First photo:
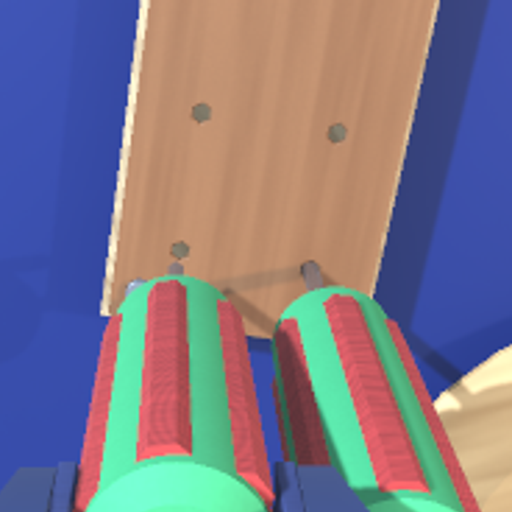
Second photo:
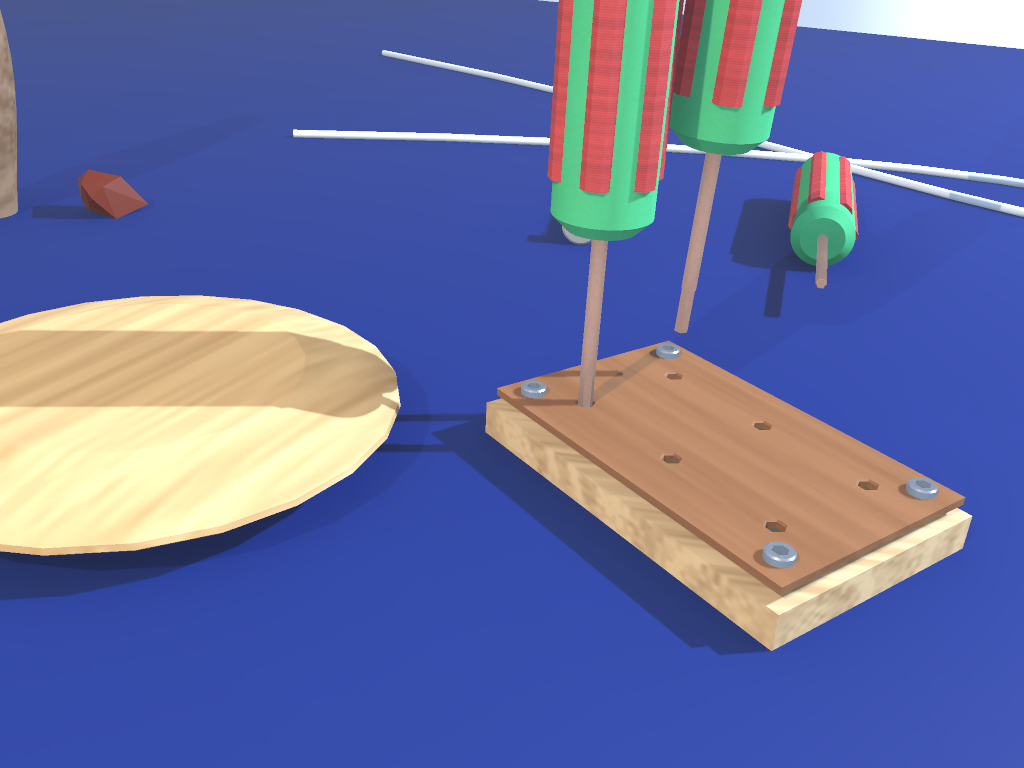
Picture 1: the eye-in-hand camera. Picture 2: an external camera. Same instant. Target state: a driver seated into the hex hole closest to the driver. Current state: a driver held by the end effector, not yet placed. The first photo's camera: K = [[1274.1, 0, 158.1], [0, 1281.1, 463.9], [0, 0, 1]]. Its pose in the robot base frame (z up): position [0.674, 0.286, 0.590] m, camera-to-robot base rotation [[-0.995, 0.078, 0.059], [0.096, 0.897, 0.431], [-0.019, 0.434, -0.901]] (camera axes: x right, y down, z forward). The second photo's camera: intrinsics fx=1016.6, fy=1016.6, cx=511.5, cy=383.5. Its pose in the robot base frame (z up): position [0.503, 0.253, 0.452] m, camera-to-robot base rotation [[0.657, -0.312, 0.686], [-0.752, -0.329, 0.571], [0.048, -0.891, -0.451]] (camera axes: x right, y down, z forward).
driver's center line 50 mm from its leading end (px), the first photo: [176, 350]
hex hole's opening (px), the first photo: [180, 251]
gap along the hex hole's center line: 11 mm
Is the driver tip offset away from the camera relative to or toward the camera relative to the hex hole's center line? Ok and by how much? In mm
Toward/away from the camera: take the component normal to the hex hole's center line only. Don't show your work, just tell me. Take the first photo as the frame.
0 mm
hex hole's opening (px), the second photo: [673, 375]
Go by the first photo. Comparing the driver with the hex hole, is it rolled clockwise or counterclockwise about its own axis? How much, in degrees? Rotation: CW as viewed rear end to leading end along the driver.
counterclockwise, 9°
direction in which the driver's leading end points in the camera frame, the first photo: [0.01, -0.38, 0.93]
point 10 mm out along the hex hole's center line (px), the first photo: [180, 267]
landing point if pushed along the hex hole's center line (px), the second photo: [675, 374]
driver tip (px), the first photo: [176, 269]
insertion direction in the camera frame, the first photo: [0.02, -0.43, 0.90]
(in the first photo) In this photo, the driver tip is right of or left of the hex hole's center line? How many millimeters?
left, 1 mm
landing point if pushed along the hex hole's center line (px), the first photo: [176, 253]
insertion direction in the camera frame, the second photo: [-0.05, 0.89, 0.45]
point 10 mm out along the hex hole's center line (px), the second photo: [679, 334]
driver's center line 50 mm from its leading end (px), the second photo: [724, 99]
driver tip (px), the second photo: [680, 330]
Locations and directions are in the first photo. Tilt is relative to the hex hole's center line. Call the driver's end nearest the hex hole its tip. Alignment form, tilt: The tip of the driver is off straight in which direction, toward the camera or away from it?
The tip is off straight by 4° away from the camera.
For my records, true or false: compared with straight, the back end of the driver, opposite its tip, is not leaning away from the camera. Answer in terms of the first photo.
True
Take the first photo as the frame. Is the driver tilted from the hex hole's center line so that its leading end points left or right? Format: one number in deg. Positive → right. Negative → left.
0
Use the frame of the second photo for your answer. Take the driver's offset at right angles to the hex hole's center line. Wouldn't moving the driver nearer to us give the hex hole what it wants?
Yes
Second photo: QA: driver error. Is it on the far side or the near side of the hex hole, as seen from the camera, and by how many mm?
Far side, 1 mm
